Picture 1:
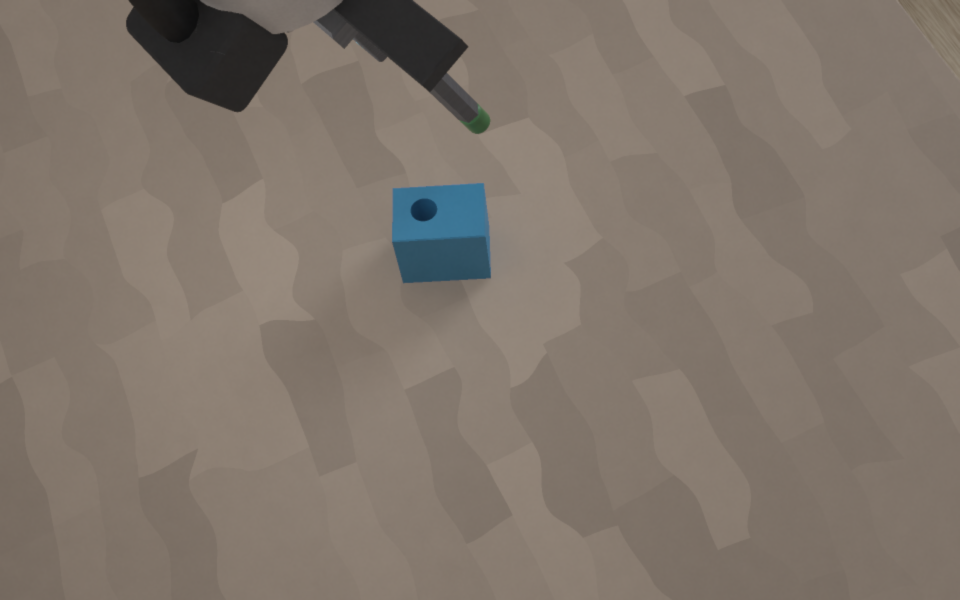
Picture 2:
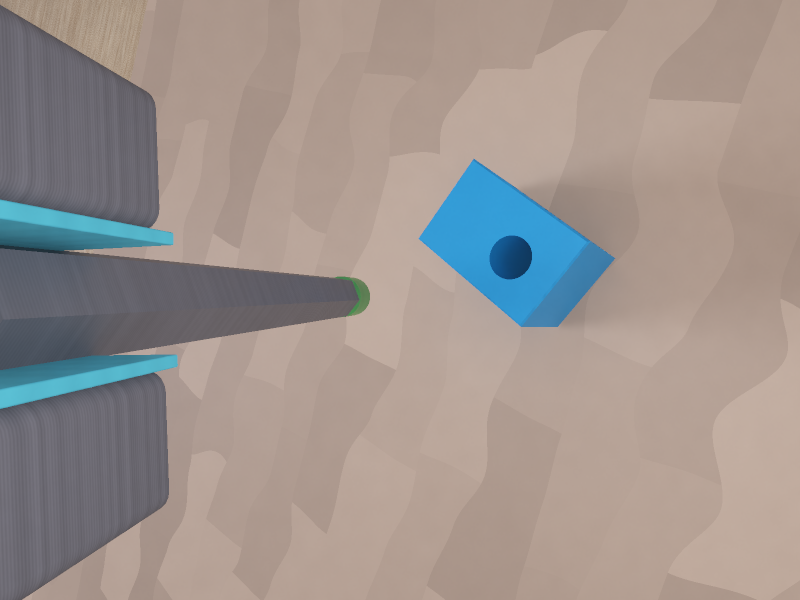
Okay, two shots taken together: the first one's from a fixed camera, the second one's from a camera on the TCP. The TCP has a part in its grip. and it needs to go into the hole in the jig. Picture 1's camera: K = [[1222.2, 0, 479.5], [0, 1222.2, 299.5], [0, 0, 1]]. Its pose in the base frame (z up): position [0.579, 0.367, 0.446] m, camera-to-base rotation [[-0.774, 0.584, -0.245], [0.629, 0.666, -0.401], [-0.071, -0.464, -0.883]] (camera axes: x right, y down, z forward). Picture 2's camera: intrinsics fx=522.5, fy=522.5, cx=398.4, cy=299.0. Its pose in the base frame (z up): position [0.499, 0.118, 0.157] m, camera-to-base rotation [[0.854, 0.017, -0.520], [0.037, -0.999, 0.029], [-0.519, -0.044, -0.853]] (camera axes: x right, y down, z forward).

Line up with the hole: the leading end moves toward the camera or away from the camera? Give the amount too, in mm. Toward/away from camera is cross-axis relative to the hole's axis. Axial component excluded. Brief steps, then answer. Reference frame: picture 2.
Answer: Picture 2: leading end at [352, 296], hole at [510, 257]
Picture 1: leading end at [479, 123], hole at [423, 209]
Let g be the gap along the axis, d the offset away from picture 2's camera, and s the offset downward in picture 2
s ≈ 16.4 mm
In picture 2 it looks 35.0 mm out along the axis: 0.35 g + 0.92 d - 0.17 s = 35.0
In picture 1 it looks 29.3 mm out along the axis: 0.54 g + 0.27 d + 0.8 s = 29.3
Solving: g = 11.6 mm, d = 36.6 mm
Answer: Toward, 36.6 mm
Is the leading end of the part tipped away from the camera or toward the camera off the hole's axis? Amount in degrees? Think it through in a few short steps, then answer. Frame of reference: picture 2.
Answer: Leading end at [352, 296]
50 mm back along its center line: [277, 298]
If it were straight, that would be at [188, 283]
The difference has a component of 73.9 px toward the camera
At about 3.95 px/mm, that's 73.9 / 3.95 = 18.7 mm
Its tail end leans asin(18.7 / 50) = 22° that way, so its leading end points away from the camera
Answer: Away, 22 degrees
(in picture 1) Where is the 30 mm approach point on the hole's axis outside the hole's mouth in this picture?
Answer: [415, 167]
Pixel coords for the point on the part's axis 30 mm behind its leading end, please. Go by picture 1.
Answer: [449, 93]
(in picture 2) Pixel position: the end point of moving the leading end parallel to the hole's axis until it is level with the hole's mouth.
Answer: [377, 298]
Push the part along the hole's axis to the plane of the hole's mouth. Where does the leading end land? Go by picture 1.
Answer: [481, 140]
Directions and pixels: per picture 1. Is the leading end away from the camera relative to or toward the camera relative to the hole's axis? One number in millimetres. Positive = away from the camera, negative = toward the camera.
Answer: +28.9
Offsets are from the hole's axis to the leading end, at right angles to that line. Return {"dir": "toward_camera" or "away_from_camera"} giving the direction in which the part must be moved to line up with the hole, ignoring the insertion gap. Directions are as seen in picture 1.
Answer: {"dir": "toward_camera"}
